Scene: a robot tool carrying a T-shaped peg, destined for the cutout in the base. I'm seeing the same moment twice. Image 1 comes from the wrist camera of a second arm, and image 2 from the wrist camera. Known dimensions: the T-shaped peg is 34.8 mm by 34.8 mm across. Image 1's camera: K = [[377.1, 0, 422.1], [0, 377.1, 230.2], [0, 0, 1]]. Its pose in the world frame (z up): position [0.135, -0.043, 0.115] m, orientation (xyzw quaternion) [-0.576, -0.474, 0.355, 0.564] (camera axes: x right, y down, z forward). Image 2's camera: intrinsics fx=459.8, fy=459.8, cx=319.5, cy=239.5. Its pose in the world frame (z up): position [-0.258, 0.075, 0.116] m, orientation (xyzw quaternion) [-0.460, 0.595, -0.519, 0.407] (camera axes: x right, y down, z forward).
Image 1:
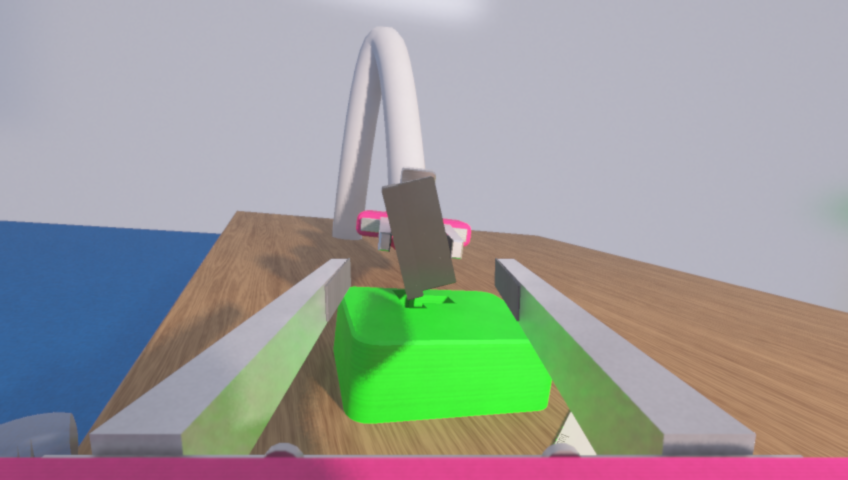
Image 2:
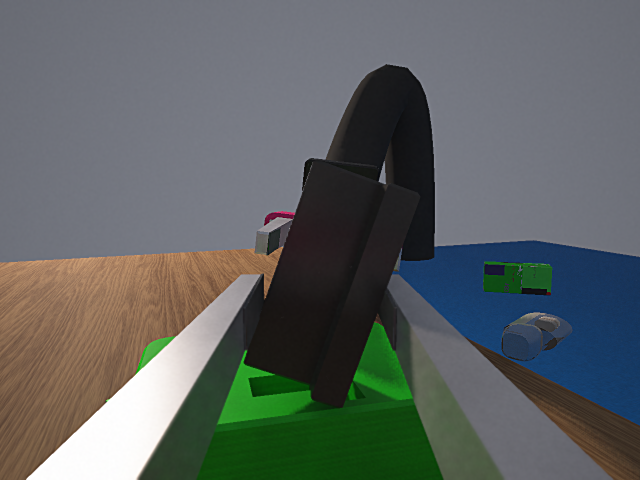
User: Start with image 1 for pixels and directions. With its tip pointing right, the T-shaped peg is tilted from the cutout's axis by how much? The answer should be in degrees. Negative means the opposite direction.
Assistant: 19
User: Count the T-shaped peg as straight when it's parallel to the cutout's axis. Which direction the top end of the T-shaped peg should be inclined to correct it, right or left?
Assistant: It should be inclined to the right.
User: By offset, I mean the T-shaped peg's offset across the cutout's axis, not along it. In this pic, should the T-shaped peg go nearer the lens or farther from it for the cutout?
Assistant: Nearer
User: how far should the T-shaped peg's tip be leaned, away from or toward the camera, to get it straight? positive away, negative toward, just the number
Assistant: -5°
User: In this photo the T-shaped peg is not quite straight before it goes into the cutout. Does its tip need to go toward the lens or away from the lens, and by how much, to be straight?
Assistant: Toward the lens, 5°
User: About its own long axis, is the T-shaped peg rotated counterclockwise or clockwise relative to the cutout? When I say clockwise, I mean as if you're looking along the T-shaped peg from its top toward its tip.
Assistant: clockwise
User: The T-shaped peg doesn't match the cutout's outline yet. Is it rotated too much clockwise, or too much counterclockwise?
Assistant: It's rotated too much clockwise.
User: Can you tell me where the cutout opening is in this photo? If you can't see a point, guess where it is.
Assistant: [425, 299]
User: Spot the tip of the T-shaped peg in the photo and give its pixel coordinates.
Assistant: [430, 286]
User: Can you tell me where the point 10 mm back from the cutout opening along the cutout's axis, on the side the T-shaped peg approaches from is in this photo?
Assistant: [427, 284]
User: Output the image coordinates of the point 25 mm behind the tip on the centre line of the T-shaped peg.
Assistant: [422, 252]
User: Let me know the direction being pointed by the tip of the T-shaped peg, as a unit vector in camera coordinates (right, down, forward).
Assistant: [0.22, 0.96, 0.18]
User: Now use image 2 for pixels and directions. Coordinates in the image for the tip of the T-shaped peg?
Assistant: [291, 373]
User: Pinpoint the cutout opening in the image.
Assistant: [301, 381]
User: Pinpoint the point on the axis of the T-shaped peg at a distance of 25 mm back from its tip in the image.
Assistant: [314, 308]
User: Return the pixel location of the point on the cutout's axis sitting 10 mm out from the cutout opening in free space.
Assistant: [300, 355]
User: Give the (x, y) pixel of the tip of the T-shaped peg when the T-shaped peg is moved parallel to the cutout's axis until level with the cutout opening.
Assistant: [291, 391]
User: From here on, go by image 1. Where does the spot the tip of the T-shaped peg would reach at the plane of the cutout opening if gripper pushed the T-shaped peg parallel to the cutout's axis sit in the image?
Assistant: [429, 295]
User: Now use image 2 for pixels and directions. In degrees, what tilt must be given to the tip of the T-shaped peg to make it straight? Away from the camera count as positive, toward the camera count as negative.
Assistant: +2°
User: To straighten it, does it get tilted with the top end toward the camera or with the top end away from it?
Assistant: Top toward
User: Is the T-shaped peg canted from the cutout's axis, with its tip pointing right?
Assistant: no
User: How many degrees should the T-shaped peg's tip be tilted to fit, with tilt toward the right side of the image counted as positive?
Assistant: 20°
